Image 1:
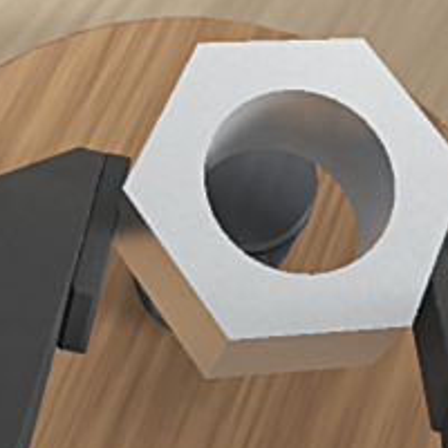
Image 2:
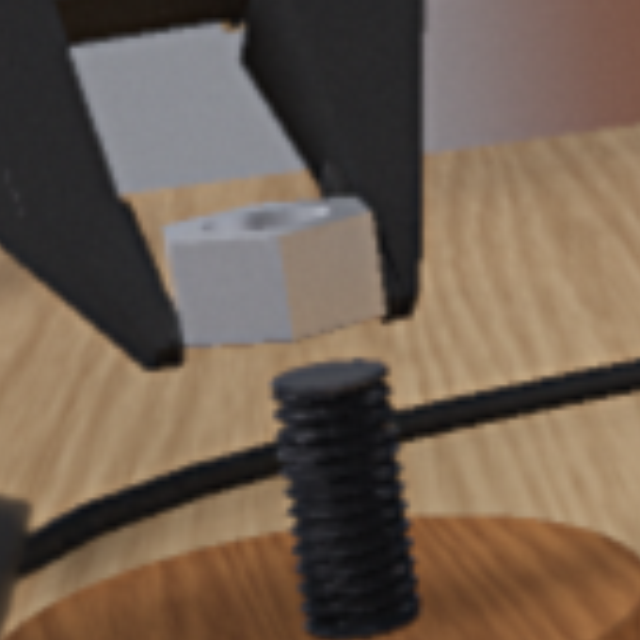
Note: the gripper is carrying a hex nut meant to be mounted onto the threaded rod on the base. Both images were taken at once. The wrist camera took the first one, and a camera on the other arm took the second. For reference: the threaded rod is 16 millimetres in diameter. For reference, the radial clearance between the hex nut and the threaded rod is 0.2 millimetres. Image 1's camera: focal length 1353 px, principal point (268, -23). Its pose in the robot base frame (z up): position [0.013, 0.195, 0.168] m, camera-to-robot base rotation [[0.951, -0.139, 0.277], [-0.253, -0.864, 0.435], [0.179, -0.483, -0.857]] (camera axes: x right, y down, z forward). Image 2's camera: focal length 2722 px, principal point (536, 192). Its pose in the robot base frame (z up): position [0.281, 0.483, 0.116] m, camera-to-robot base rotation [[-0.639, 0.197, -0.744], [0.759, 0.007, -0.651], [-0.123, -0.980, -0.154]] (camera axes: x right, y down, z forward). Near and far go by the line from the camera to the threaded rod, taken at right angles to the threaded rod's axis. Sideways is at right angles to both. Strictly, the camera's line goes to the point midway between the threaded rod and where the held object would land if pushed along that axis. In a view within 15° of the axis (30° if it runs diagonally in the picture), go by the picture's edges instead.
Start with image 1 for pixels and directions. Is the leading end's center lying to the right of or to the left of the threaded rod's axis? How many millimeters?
4.9 mm right

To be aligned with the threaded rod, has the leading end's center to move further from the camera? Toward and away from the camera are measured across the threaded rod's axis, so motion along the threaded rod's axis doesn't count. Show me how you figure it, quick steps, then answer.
Image 1: leading end at (271, 231), threaded rod at (242, 173)
Image 2: leading end at (279, 322), threaded rod at (328, 372)
Let g be the gap along the axis, d the offset away from image 1's camera, and s the offset to the right in image 1
s ≈ 4.9 mm
In image 1 it looks -3.7 mm out along the axis: 0.39 g + 0.92 d - 0.04 s = -3.7
In image 2 it looks 7.3 mm out along the axis: 0.98 g - 0.21 d - 0.01 s = 7.3
Solving: g = 6.1 mm, d = -6.4 mm
Final answer: yes
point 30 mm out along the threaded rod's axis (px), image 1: (303, 38)
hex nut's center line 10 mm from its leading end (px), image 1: (292, 194)
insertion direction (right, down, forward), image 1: [-0.18, 0.48, 0.86]
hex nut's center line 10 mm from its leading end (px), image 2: (269, 246)
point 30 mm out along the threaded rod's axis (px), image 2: (296, 141)
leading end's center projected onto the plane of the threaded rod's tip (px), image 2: (286, 368)
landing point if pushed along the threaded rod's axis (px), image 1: (259, 252)
